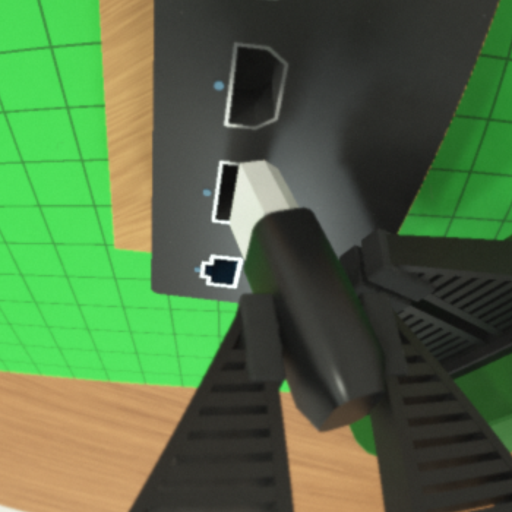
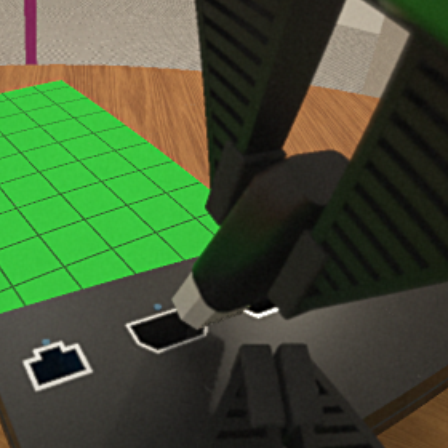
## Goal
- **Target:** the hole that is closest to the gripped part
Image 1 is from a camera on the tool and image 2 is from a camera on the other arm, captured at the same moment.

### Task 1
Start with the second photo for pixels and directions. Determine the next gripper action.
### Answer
Tilt the gripped part's back end 13.1° left and 15.5° away from the camera, pivoting on its tip. Move the gripped part 8.3 mm left and 4.1 mm towards the camera. Then guide it straight in.
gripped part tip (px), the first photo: (253, 191)
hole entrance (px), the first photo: (238, 195)
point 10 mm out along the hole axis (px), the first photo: (237, 224)
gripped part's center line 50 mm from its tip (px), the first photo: (342, 391)
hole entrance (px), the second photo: (171, 328)
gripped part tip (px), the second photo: (211, 305)
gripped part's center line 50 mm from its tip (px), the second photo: (315, 189)
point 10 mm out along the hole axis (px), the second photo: (177, 301)
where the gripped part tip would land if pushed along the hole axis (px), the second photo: (205, 325)
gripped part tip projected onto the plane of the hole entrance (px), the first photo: (253, 169)
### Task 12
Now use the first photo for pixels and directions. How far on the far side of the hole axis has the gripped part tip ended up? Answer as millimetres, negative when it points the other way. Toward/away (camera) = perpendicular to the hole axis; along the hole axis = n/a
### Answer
-8.5
